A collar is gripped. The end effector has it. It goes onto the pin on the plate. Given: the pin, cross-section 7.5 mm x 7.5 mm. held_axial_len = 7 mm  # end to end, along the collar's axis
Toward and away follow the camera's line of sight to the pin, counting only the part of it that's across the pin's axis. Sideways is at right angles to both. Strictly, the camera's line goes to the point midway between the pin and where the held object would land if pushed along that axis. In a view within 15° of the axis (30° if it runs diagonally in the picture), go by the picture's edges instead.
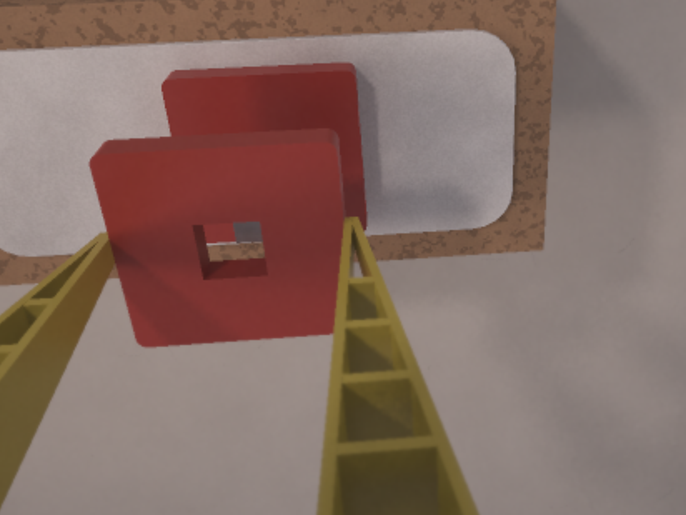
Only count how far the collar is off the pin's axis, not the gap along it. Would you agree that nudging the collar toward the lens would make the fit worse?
No
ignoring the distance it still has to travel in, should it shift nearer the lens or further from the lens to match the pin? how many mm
nearer the lens, 1.3 mm
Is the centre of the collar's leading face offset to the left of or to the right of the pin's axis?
Left
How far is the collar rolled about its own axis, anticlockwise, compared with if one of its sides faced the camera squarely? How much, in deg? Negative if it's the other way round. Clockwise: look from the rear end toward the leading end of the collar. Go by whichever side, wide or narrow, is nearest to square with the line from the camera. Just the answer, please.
23
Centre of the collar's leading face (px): (236, 233)
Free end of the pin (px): (250, 227)
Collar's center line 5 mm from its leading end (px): (232, 245)
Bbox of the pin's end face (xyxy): [231, 212, 270, 243]
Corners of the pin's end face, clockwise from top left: (231, 214), (265, 212), (270, 241), (236, 243)
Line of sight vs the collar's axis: 33 degrees
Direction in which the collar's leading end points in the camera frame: [-0.08, -0.44, 0.89]
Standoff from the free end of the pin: 1.6 mm
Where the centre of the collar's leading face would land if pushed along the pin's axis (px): (237, 229)
